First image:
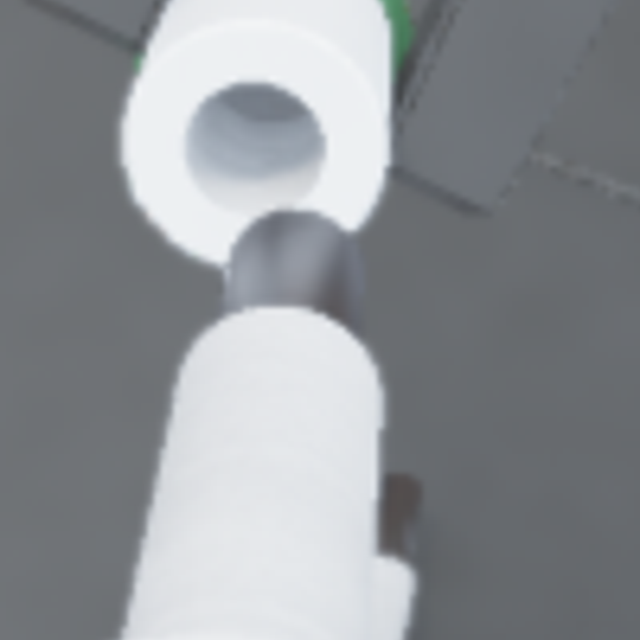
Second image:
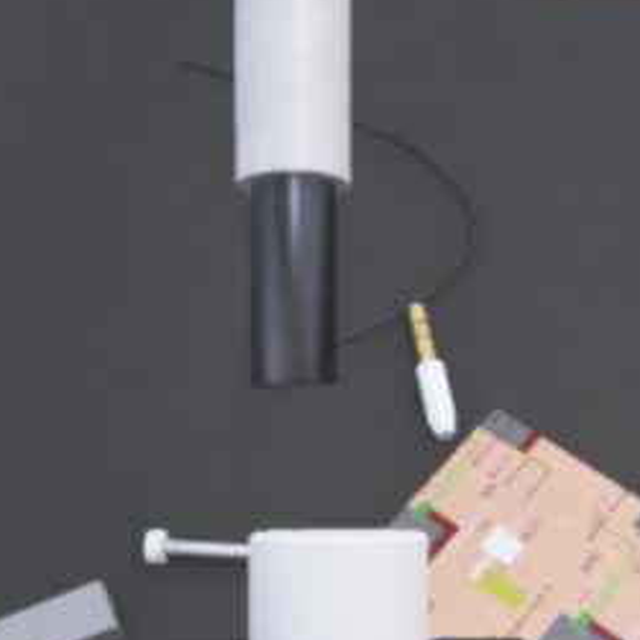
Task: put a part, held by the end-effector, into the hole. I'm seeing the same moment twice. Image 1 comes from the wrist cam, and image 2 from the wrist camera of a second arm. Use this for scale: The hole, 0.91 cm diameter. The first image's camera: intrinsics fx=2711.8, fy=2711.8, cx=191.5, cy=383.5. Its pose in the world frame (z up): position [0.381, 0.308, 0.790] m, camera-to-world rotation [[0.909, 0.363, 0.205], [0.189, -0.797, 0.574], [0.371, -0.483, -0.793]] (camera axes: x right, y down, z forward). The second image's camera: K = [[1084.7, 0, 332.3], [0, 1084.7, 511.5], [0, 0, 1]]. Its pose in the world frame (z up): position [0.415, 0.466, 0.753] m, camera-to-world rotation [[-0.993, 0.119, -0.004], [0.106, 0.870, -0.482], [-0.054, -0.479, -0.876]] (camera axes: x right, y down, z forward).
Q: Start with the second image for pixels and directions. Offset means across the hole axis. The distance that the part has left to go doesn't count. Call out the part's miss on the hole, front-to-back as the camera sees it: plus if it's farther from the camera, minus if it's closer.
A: +1.1 mm
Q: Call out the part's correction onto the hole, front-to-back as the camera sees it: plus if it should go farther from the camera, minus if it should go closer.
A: -1.1 mm
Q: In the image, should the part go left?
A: No
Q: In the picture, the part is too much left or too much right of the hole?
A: Too much left
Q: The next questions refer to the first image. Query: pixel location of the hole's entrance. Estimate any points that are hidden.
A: [254, 149]
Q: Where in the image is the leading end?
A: [295, 269]
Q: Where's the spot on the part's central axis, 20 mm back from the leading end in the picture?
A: [277, 409]
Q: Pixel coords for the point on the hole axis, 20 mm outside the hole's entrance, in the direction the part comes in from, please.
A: [232, 264]
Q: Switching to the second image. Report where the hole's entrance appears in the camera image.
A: [338, 533]
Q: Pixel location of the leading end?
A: [294, 387]
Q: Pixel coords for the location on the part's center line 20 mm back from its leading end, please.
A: [293, 175]
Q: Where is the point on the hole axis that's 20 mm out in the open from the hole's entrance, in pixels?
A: [337, 319]
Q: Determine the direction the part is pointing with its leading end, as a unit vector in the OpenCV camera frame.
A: [0.00, 1.00, 0.02]
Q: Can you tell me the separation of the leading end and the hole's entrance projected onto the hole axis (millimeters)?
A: 13.7
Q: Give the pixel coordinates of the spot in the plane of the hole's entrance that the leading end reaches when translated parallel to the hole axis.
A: [295, 532]
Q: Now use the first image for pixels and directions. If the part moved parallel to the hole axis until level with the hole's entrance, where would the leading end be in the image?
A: [305, 189]
